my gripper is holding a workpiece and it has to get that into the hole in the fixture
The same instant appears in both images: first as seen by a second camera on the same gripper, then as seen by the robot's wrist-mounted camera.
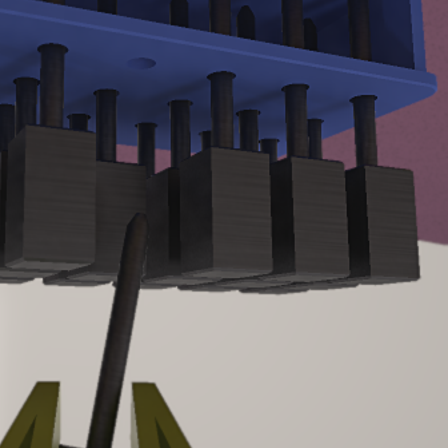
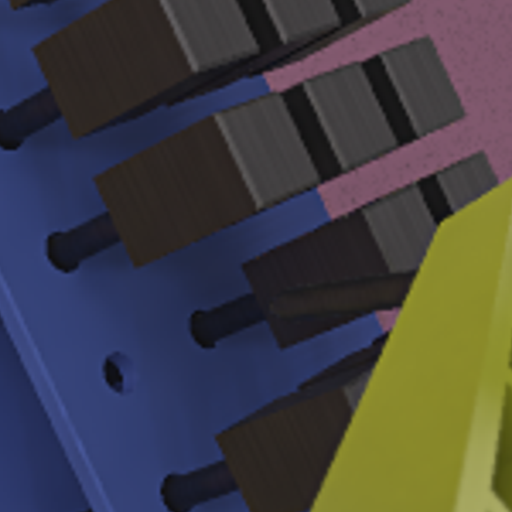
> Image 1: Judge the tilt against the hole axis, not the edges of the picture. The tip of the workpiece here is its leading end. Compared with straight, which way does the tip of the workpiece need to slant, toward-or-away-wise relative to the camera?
Toward the camera
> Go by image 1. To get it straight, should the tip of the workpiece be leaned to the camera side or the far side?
Lean it 6° to the camera side.
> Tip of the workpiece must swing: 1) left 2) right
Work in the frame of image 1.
1
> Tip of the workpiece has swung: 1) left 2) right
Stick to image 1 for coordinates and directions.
2
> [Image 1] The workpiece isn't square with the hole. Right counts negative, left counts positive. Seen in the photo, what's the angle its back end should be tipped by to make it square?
-10°
